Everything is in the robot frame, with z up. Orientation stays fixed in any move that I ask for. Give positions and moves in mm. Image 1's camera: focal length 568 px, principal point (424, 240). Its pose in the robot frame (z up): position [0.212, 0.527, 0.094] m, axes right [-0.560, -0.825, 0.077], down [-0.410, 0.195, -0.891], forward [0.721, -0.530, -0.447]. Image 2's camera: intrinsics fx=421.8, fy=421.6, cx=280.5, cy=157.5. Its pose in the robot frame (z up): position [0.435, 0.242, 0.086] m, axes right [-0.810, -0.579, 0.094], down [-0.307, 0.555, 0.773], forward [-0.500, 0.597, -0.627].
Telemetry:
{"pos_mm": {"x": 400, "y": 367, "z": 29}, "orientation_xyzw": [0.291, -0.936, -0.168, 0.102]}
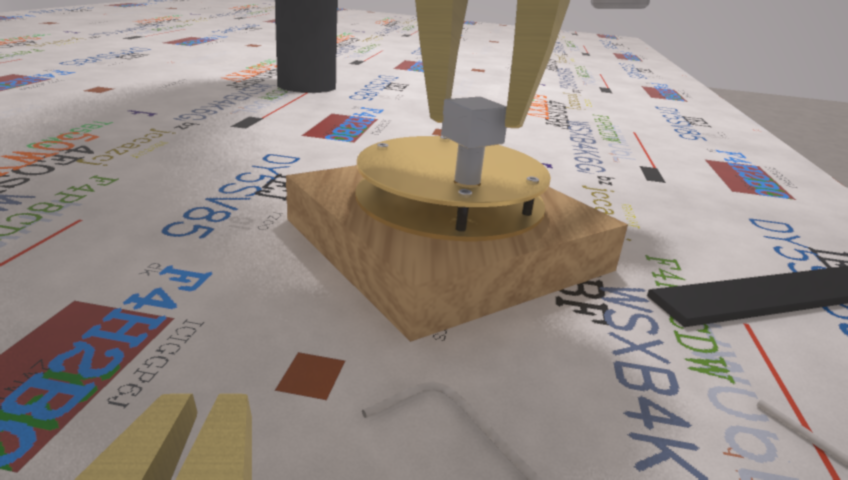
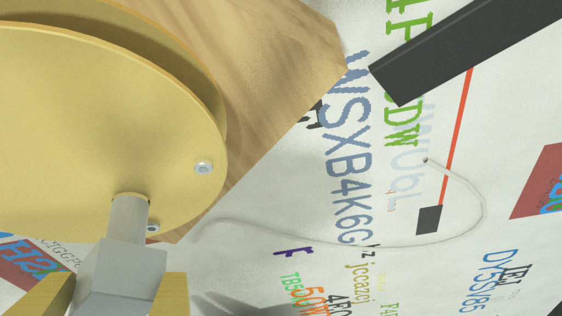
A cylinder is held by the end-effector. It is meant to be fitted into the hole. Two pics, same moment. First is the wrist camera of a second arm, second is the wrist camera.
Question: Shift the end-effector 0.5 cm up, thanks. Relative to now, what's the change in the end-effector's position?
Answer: {"x": 0, "y": 0, "z": 5}
